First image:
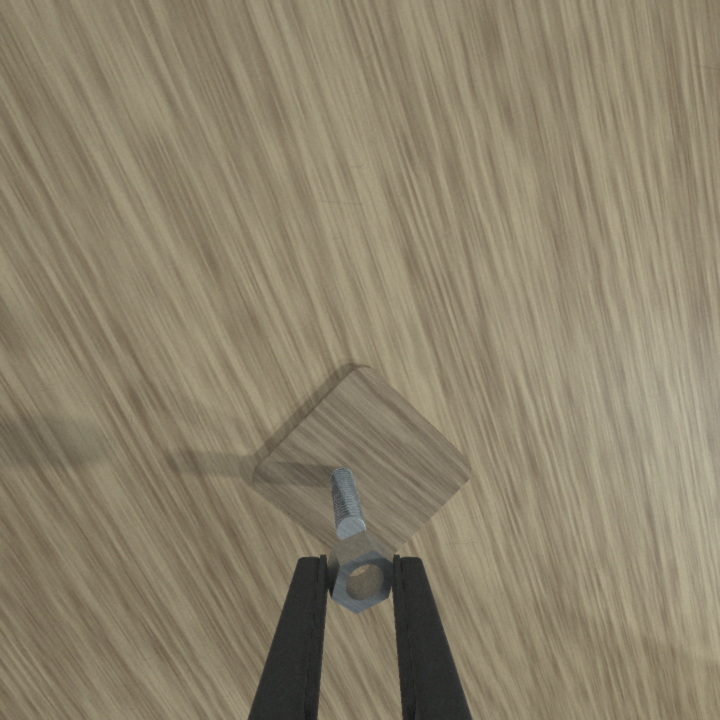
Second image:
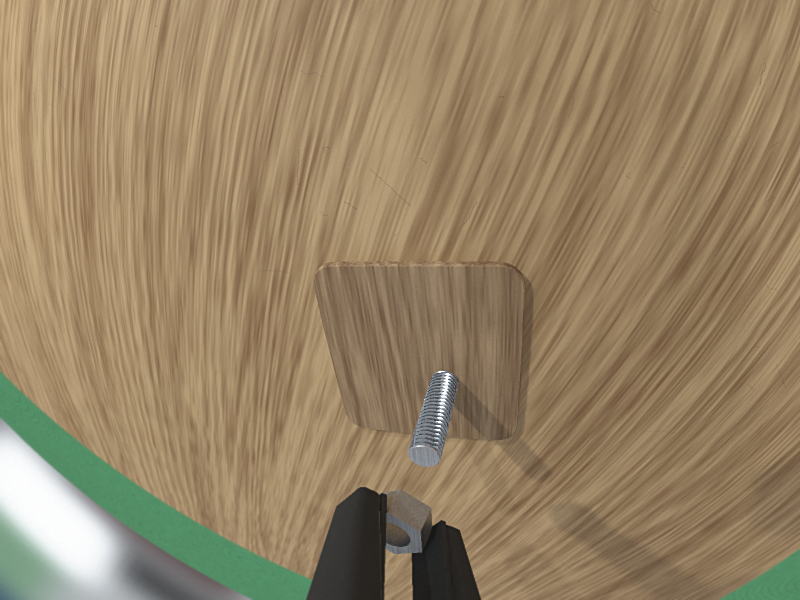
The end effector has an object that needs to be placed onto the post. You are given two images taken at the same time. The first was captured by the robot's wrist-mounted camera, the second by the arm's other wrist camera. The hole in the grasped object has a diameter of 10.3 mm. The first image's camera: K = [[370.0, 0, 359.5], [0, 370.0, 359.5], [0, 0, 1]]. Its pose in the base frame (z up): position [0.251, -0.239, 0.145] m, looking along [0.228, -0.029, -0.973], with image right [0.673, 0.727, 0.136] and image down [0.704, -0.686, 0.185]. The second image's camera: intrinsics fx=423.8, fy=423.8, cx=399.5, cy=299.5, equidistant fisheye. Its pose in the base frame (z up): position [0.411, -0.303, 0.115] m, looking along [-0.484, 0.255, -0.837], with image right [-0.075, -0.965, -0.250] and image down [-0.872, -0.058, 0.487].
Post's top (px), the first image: (351, 530)
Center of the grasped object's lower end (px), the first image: (355, 559)
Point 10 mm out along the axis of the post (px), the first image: (355, 551)
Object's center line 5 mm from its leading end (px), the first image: (360, 572)
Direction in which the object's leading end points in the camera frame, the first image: [-0.30, -0.18, 0.94]
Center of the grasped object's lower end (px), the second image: (403, 511)
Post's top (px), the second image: (423, 456)
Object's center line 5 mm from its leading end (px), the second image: (396, 524)
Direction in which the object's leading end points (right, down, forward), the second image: [0.37, -0.37, 0.85]
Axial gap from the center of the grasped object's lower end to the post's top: 17.5 mm
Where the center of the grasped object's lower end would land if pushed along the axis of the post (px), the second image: (418, 462)
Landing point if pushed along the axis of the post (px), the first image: (348, 521)
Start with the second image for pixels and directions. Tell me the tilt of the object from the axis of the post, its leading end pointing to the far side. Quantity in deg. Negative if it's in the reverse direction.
5
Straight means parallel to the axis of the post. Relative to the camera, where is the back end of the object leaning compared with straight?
Toward the camera
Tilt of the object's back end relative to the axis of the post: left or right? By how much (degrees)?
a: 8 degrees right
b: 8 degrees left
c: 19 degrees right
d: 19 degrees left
b
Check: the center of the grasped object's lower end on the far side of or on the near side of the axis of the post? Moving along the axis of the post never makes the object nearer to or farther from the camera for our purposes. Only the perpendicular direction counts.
Far side
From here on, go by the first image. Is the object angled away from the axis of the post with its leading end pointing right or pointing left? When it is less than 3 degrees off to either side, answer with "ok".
Left
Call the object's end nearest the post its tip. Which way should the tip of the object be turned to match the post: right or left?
Right
